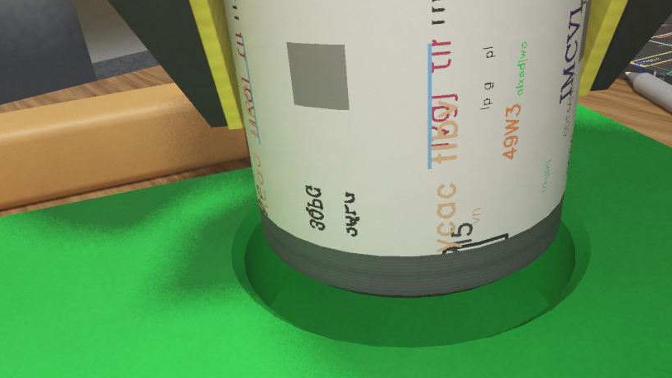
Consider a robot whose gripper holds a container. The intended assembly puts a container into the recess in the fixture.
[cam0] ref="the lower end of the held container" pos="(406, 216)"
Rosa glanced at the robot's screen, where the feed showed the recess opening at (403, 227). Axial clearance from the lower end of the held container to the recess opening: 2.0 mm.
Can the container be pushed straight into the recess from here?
Yes. It's lined up and straight, so guide it straight in.
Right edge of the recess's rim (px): (571, 223)
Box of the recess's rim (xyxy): [242, 159, 577, 337]
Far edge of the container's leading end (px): (404, 160)
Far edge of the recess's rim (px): (401, 159)
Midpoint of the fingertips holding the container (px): (400, 78)
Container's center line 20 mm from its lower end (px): (403, 107)
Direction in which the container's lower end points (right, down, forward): [0.09, 0.85, 0.52]
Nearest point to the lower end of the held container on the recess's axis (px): (403, 218)
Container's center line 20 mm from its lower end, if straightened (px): (403, 107)
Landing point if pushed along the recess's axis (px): (406, 225)
